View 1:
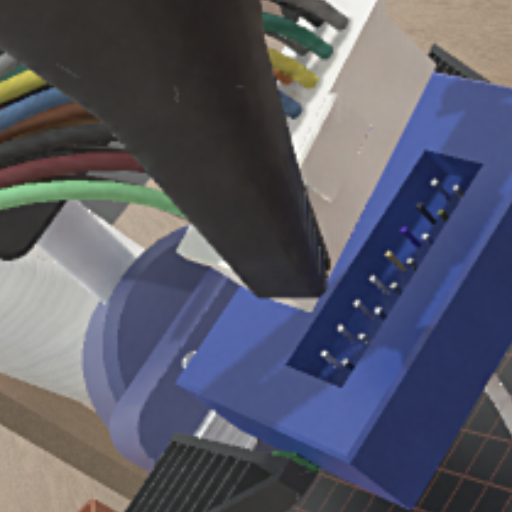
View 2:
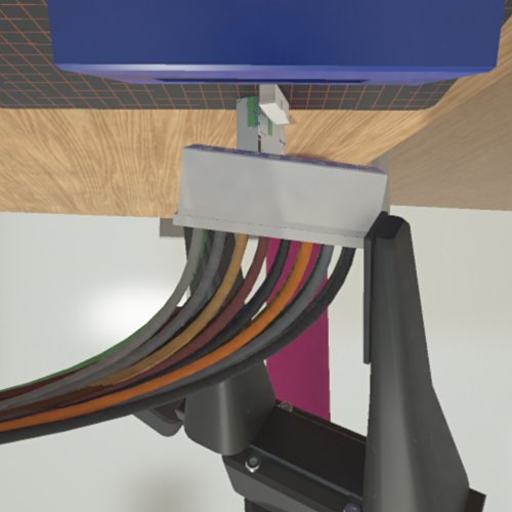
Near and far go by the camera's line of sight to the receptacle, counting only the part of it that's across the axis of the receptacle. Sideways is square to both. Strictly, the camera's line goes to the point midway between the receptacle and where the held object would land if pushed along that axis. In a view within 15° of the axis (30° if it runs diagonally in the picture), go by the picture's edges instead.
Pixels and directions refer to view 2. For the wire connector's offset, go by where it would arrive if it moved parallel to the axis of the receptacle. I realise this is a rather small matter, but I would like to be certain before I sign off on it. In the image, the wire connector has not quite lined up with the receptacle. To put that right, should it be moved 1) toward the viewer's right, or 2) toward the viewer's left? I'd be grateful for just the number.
2

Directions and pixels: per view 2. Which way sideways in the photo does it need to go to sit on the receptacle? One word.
left

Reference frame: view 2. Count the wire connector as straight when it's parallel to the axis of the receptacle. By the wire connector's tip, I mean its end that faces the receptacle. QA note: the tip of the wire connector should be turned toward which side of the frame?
Left

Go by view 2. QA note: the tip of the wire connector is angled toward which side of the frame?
Right

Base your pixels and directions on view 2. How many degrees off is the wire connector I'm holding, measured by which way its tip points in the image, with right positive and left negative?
6.9°
